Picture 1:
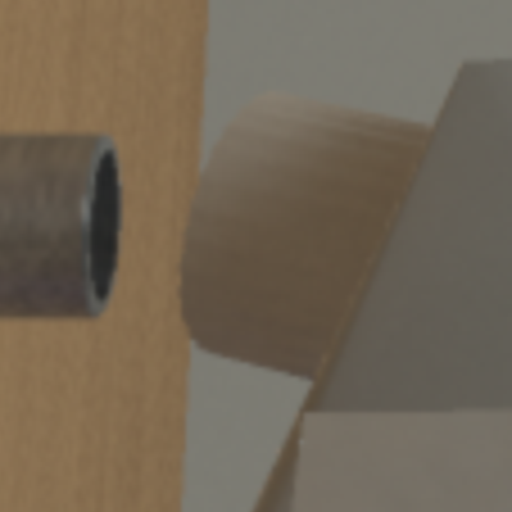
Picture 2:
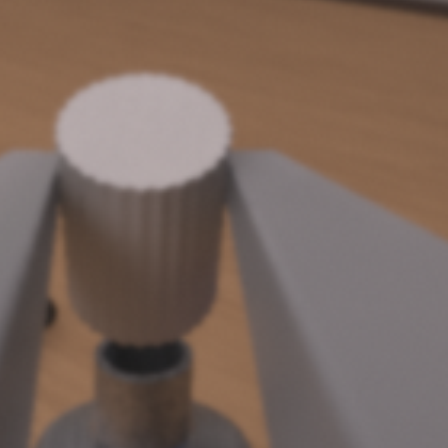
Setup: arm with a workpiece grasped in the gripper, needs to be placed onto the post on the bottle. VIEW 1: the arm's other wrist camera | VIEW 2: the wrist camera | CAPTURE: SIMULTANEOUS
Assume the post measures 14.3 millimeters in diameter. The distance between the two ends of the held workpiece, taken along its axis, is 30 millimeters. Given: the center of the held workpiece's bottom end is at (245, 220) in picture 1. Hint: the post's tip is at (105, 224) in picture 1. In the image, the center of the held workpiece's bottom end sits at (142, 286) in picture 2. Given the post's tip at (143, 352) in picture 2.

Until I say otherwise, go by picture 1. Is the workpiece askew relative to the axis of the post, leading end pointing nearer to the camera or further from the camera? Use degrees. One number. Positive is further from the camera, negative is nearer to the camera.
18

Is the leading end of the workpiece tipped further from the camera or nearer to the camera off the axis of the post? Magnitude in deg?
18° further

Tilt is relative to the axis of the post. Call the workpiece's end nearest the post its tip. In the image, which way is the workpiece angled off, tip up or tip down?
Tip up

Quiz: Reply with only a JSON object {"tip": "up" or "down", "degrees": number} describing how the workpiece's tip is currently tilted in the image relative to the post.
{"tip": "up", "degrees": 12}

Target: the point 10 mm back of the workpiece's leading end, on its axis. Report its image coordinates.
(360, 248)

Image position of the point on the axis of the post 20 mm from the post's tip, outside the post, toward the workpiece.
(358, 223)

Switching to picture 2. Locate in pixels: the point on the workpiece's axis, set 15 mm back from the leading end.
(142, 213)

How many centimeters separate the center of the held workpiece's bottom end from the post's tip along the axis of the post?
1.1 cm

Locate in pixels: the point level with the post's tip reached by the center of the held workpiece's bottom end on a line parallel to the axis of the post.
(141, 352)

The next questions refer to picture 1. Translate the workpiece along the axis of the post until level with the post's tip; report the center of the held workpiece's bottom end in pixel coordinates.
(104, 221)
